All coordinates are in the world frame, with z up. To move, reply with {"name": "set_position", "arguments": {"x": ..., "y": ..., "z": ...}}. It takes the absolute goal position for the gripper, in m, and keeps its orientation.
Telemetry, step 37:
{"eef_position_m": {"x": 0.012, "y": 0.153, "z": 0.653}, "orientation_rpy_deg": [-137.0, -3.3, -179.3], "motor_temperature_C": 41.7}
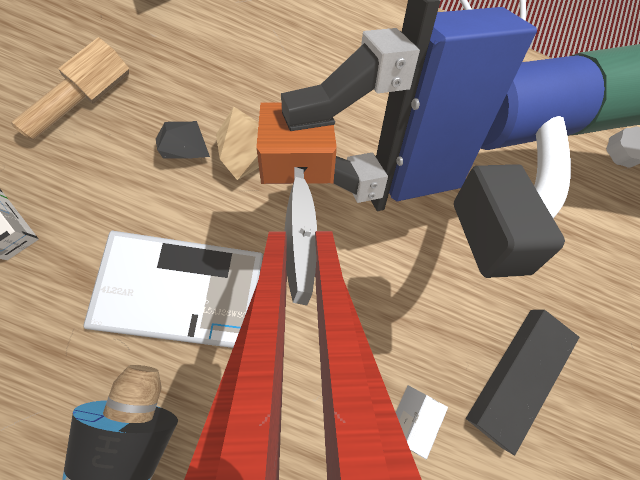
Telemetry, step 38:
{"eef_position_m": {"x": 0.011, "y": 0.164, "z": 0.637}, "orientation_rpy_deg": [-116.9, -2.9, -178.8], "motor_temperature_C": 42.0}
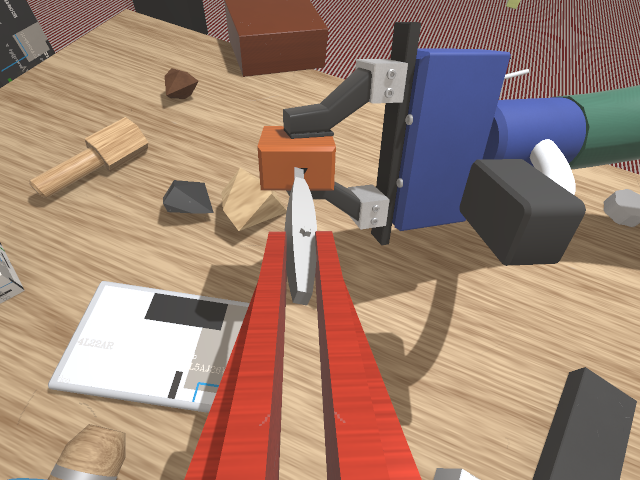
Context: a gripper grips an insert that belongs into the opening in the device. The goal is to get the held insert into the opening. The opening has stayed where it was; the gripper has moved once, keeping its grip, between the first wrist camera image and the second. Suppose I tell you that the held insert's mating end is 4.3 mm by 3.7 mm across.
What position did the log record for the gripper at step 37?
{"x": 0.012, "y": 0.153, "z": 0.653}
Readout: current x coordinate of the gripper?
0.011
